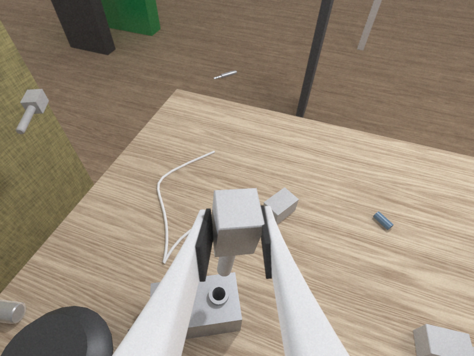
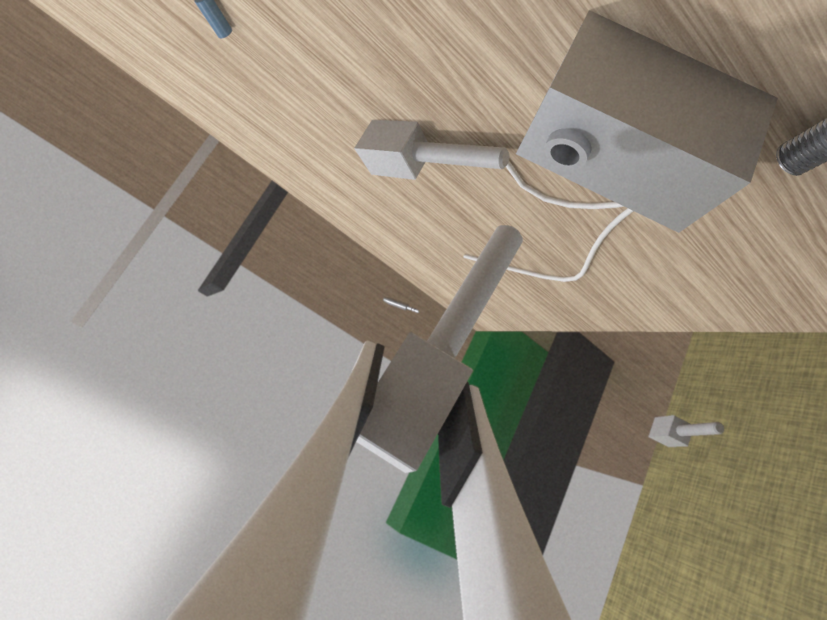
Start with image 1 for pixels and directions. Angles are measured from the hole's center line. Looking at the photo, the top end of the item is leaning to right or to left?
right
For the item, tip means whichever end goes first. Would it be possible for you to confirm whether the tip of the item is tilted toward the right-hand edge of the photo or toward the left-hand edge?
It is tilted toward the left-hand edge.
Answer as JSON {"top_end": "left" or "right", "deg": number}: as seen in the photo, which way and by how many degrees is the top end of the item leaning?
{"top_end": "right", "deg": 5}
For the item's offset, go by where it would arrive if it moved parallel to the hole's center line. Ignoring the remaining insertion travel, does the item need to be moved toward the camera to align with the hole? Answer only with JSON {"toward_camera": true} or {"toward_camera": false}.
{"toward_camera": true}
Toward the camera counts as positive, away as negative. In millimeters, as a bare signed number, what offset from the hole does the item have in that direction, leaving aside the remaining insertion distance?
-4.5
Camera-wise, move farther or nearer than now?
Nearer
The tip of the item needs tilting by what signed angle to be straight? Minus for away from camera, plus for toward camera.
+3°
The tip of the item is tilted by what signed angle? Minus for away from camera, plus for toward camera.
-3°
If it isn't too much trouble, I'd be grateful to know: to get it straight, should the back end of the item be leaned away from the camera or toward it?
Away
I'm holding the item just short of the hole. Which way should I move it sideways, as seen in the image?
Left.
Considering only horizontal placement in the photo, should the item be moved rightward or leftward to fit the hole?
It should be moved leftward.
